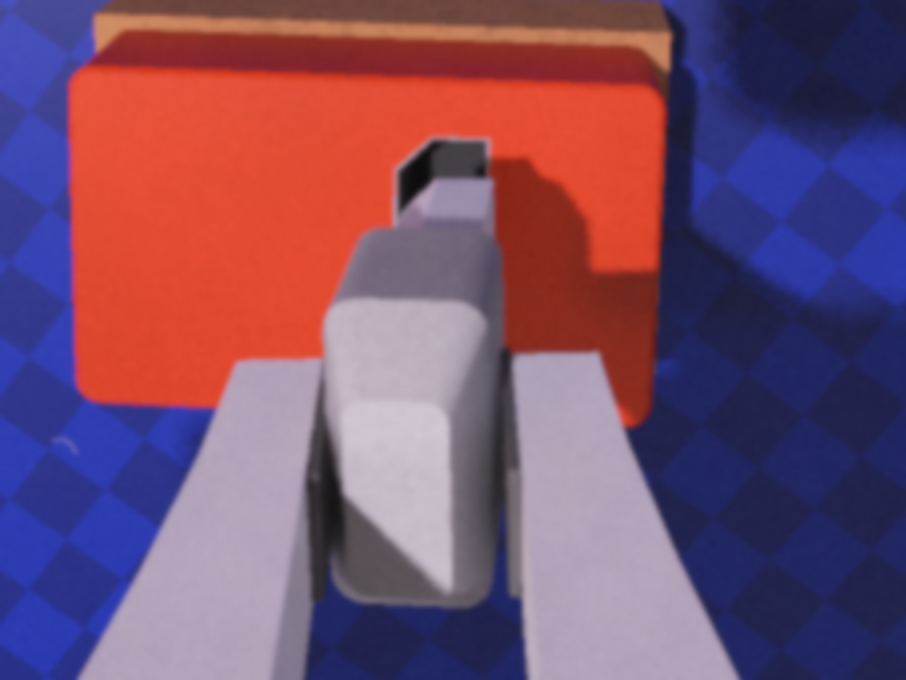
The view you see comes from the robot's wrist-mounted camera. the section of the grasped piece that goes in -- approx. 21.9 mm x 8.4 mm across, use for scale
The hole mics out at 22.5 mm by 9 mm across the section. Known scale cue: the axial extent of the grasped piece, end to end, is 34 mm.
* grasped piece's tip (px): [449, 291]
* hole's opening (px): [440, 245]
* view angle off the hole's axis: 23°
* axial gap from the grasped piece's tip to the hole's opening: 15.0 mm
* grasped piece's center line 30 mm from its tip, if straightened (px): [423, 473]
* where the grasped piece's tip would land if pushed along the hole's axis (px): [458, 227]
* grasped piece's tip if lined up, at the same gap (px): [429, 311]
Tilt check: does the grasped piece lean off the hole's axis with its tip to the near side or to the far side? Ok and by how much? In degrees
0°
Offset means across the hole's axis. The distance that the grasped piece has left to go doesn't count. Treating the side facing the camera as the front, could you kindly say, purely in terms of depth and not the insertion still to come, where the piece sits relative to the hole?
In front of it
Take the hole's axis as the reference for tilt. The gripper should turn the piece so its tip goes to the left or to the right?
So the tip goes to the left.
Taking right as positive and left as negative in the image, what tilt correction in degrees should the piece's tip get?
-3°
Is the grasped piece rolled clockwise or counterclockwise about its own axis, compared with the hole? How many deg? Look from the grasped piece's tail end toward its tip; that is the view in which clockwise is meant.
counterclockwise, 2°
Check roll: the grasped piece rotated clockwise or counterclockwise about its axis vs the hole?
counterclockwise
